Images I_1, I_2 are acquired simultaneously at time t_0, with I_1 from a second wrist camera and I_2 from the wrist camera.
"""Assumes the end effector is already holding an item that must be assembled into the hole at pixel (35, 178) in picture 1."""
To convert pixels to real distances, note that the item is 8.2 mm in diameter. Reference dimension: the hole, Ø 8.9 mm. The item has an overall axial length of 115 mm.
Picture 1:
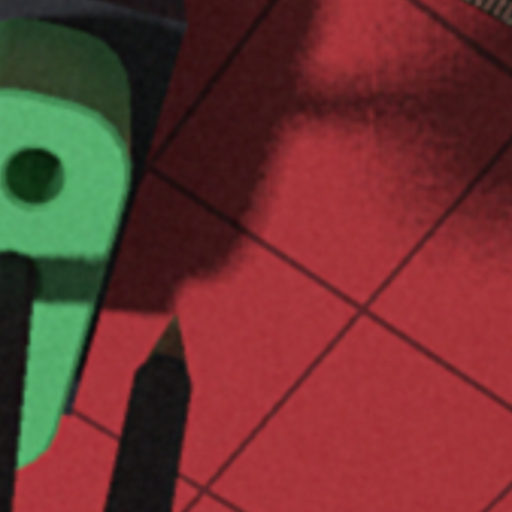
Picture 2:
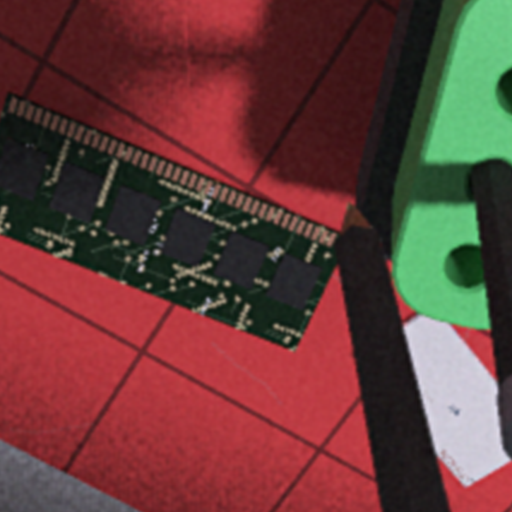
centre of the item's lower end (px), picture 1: (175, 317)
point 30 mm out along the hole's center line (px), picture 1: (25, 267)
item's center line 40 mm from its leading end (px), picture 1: (147, 464)
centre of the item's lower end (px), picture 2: (349, 204)
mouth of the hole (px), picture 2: (467, 268)
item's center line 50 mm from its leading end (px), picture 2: (380, 344)
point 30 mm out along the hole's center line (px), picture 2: (475, 347)
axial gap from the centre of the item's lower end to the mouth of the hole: 10.8 mm
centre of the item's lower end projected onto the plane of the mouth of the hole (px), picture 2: (352, 181)
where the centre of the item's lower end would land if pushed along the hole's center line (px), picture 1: (173, 284)

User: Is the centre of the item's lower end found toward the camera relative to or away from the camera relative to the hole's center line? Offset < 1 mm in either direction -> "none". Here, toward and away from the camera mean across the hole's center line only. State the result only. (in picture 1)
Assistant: away

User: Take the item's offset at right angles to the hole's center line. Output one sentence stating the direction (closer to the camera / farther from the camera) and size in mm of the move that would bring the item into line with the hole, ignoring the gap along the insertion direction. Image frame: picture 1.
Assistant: Move it 16.8 mm closer to the camera.

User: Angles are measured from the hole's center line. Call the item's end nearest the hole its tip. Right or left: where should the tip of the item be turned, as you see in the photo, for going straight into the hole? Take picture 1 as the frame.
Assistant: left
